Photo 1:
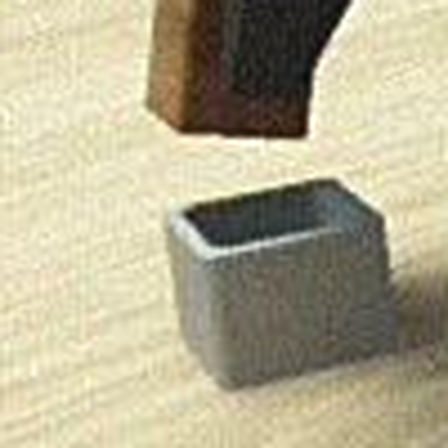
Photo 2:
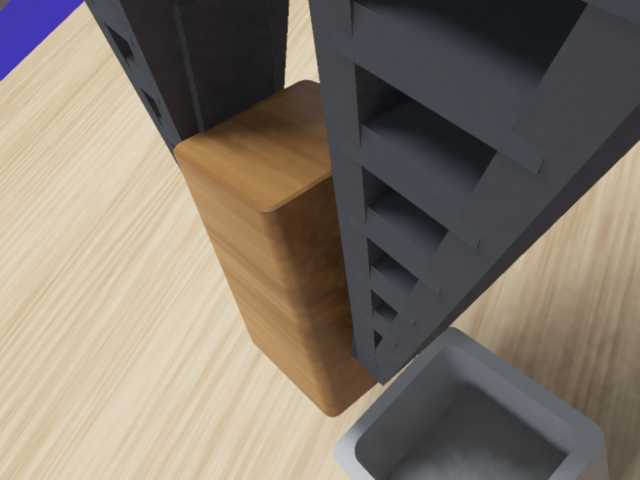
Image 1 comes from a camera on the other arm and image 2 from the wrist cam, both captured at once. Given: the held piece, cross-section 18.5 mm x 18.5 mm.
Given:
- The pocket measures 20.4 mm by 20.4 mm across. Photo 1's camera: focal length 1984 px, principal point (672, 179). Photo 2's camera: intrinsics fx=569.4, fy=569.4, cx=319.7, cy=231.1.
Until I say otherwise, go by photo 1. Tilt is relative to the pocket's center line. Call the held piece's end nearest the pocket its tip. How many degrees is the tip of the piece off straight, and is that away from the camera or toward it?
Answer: 3°, toward the camera
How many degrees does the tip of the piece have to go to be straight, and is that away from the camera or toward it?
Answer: 3°, away from the camera
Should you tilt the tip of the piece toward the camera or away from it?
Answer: away
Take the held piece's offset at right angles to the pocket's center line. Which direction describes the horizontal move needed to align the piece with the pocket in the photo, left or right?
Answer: Right
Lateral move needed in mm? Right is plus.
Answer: 4.4 mm
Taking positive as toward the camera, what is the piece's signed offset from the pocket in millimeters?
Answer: -17.0 mm
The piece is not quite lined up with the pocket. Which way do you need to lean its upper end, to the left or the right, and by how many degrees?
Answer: To the left, 14°
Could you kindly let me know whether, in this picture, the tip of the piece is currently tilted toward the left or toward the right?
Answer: The tip is tilted toward the left.
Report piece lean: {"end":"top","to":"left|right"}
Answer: {"end":"top","to":"right"}
